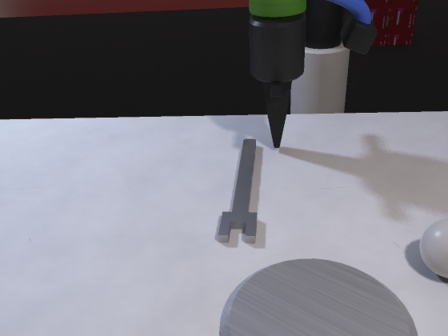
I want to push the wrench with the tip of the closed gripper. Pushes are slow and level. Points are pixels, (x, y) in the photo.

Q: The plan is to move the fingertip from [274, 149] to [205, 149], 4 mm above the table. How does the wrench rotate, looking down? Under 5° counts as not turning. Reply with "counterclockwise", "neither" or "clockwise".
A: counterclockwise
